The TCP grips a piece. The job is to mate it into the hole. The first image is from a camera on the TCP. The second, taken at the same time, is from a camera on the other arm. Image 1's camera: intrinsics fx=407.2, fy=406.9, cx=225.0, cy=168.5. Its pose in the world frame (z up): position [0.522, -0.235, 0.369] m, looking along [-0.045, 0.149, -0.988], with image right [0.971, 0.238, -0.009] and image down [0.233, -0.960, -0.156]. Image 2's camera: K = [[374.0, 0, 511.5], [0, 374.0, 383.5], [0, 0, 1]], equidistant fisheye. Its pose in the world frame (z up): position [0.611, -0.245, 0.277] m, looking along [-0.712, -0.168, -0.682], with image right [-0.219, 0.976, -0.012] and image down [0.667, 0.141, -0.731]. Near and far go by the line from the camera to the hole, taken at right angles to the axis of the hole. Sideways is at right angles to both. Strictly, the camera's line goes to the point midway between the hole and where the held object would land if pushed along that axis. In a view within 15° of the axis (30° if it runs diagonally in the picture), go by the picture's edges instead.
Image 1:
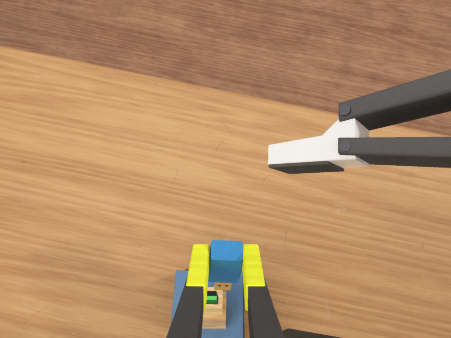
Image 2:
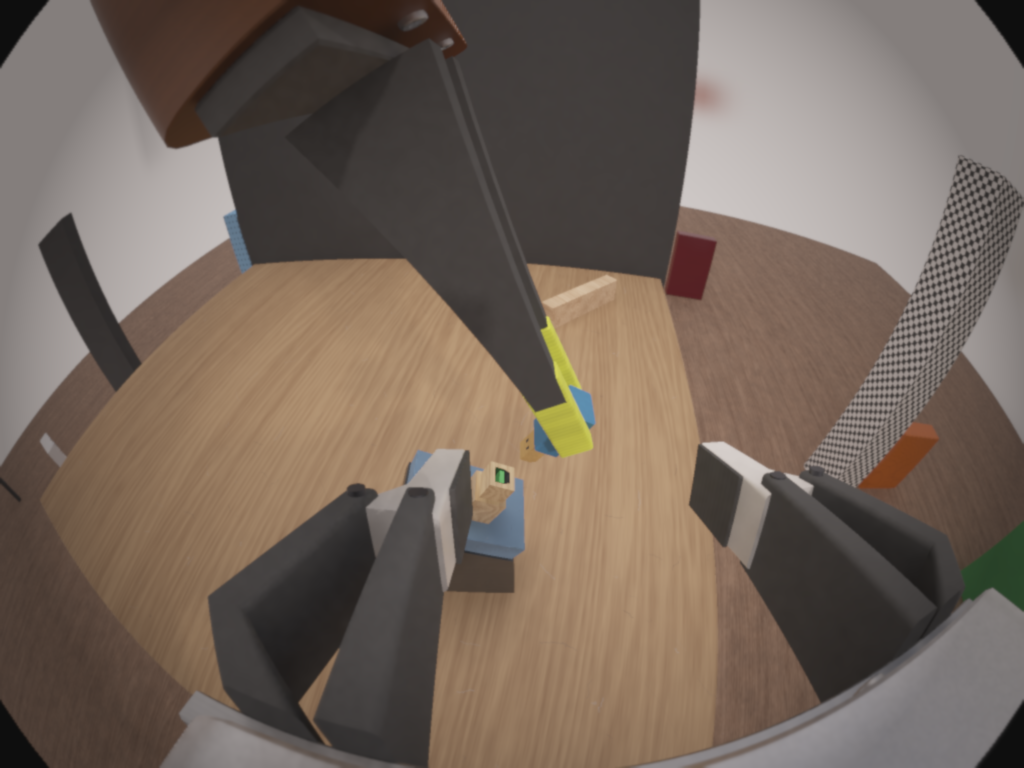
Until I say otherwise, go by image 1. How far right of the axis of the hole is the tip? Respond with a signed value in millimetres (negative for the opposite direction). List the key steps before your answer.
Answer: Tip at [222, 283], hole at [210, 297]
Gap along the axis ≈ 28.5 mm
Pushed straight in, it lands at [222, 301]
Its miss has a component of 11.4 px right
Scale that way ≈ 1.78 px/mm
Offset = 11.4 / 1.78 = 6.4 mm
Answer: 6.4
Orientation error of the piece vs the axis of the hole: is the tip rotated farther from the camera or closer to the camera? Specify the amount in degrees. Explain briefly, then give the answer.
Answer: If it were straight, the piece would be seen about 20° from end-on
It's seen about 24° from end-on
Its rear end leans 24 - 20 = 4° farther from the camera, so its tip points closer to the camera
Answer: Closer, 4°
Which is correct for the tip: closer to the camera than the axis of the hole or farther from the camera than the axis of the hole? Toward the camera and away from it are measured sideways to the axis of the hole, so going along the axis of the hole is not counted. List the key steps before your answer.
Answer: Image 1: tip at [222, 283], hole at [210, 297]
Image 2: tip at [527, 453], hole at [502, 476]
Let g be the gap along the axis, d the offset away from image 1's camera, and s the offset to the right in image 1
s ≈ 6.4 mm
In image 1 it looks 6.1 mm out along the axis: 0.32 g + 0.95 d - 0.04 s = 6.1
In image 2 it looks 13.2 mm out along the axis: 0.65 g + 0.47 d - 0.6 s = 13.2
Solving: g = 28.3 mm, d = -2.8 mm
Answer: Closer
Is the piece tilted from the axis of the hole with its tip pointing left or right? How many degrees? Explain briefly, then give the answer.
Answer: Tip at [222, 283]
30 mm back along its center line: [226, 255]
If it were straight, that would be at [221, 259]
The difference has a component of 4.5 px right
At about 2.24 px/mm, that's 4.5 / 2.24 = 2.0 mm
Its rear end leans asin(2.0 / 30) = 4° that way, so its tip points left
Answer: Left, 4°
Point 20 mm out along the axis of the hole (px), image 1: [209, 284]
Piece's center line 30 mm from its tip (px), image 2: [573, 412]
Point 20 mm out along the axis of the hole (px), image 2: [522, 453]
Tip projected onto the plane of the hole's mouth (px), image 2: [497, 486]
